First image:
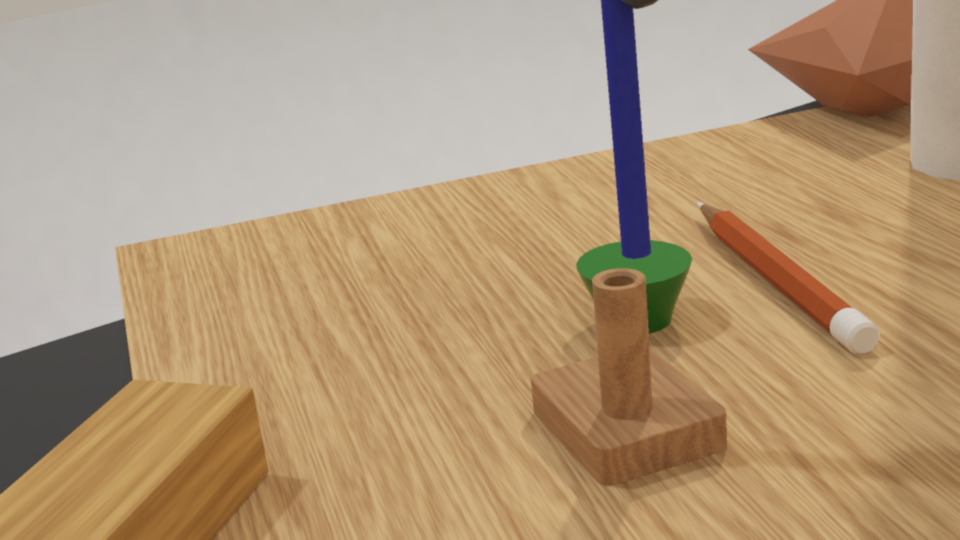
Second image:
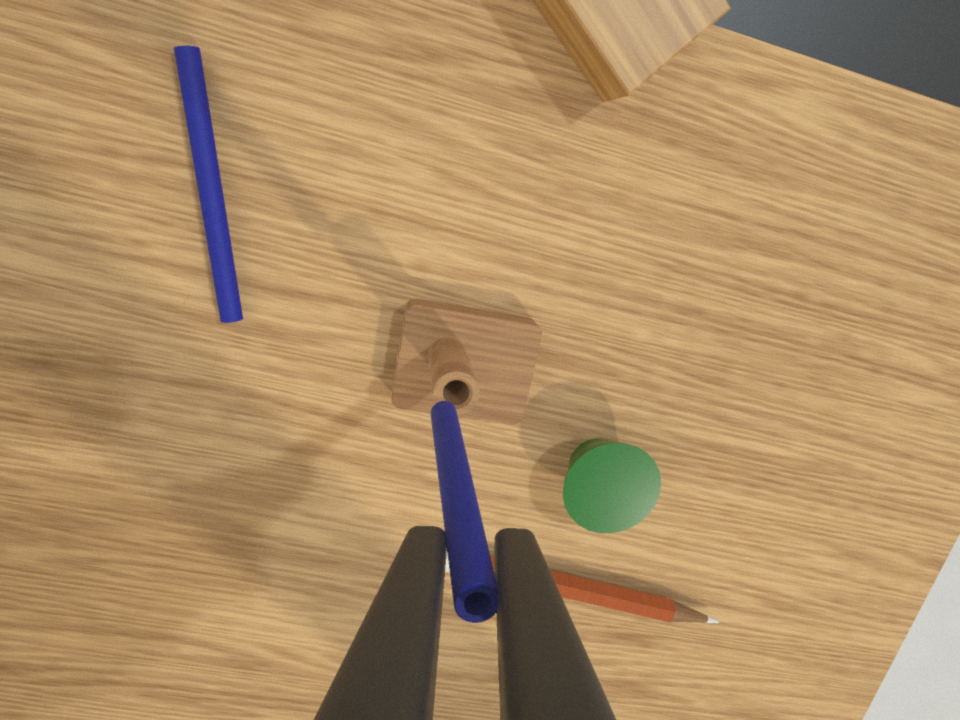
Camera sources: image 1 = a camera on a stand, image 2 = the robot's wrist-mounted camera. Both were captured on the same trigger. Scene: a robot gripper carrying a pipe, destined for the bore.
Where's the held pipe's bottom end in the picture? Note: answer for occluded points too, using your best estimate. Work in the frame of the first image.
[636, 252]
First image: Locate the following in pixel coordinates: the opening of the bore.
[618, 278]
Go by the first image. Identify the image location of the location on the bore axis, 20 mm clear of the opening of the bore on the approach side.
[613, 200]
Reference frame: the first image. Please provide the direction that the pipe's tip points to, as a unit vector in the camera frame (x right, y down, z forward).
[0.12, 0.91, 0.40]
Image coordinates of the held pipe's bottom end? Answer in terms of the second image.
[443, 413]
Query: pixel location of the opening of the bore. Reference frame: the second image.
[456, 393]
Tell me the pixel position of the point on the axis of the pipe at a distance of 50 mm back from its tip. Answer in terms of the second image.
[460, 507]
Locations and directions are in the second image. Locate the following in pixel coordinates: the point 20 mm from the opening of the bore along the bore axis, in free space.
[463, 422]
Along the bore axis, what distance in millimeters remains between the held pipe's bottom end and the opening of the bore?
7.1 mm
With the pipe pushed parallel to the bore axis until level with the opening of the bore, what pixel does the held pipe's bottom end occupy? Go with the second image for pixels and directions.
[441, 403]
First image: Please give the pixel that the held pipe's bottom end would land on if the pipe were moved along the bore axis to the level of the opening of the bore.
[638, 280]
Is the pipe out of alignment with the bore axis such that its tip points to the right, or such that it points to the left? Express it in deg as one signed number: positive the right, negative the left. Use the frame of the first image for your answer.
+1
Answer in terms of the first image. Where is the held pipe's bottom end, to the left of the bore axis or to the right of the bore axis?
right
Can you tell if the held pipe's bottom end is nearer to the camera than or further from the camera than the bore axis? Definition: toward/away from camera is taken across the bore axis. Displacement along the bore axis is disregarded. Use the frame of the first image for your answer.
nearer
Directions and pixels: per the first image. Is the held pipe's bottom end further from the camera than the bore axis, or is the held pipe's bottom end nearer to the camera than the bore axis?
nearer
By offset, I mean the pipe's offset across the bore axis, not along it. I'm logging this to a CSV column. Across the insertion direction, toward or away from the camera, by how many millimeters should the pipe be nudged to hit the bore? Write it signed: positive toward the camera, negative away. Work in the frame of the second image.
2.0
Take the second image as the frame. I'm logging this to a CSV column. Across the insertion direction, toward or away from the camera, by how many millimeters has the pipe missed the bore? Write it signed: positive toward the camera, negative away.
-2.0
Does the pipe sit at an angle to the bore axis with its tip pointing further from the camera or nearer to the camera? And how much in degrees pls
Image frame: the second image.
further, 1°
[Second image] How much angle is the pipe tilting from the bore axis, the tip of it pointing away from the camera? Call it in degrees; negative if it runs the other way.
+1
